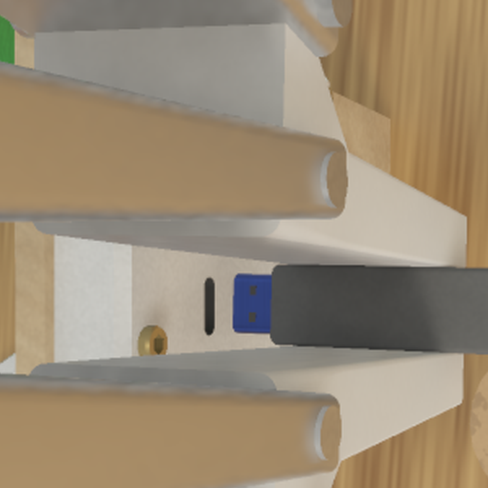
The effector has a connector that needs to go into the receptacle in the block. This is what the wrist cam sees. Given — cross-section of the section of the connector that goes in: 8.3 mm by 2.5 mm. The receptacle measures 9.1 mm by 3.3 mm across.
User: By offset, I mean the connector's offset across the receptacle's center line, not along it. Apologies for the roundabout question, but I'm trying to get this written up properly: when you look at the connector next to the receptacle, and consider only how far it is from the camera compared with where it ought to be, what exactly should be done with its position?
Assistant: Move it farther from the camera
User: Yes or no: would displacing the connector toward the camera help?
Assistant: No
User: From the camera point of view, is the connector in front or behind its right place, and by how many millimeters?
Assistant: In front, 13.0 mm
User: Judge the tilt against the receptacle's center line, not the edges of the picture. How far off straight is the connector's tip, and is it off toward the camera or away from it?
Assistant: 5°, away from the camera
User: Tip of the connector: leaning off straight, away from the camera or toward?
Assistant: Away
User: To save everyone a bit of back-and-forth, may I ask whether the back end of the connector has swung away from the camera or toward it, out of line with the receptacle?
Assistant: Toward
